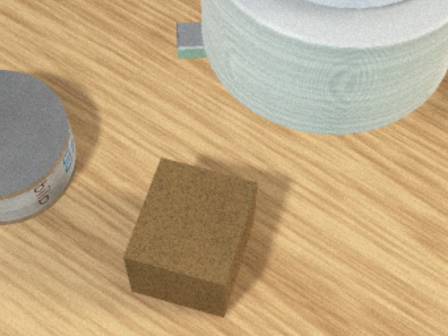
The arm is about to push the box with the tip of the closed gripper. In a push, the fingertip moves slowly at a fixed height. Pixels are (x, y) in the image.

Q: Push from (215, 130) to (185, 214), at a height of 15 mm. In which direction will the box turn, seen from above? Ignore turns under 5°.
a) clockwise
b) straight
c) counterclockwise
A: c
